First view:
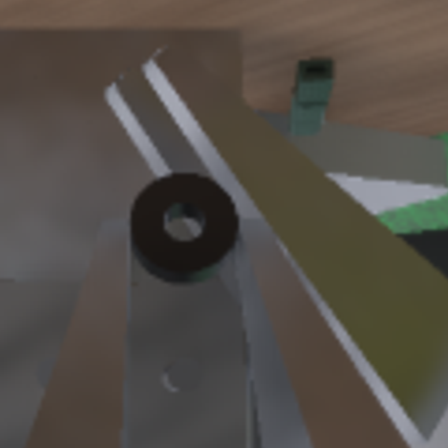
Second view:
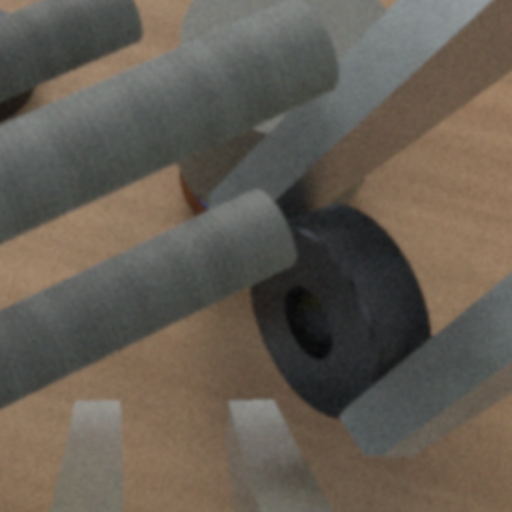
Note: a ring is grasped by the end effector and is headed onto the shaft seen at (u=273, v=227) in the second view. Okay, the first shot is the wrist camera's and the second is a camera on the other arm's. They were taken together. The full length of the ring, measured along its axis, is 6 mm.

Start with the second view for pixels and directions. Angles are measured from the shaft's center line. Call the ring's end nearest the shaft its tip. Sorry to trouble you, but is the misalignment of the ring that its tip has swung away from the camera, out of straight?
No

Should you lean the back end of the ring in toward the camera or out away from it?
toward

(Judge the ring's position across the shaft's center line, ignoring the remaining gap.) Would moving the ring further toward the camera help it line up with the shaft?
Yes

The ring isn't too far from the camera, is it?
Yes, it is.

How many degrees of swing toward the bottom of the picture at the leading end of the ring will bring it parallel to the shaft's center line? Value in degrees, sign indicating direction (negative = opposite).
4
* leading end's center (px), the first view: [183, 235]
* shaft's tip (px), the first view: [185, 374]
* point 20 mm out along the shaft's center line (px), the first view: [190, 373]
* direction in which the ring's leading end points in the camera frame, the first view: [0.01, 0.58, 0.82]
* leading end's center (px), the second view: [308, 322]
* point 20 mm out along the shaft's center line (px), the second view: [484, 124]
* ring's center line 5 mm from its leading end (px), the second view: [350, 305]
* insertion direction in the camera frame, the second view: [-0.88, 0.39, -0.26]
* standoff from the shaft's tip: 6.9 mm
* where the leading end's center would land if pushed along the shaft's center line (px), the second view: [244, 355]
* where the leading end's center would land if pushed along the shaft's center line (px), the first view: [181, 241]
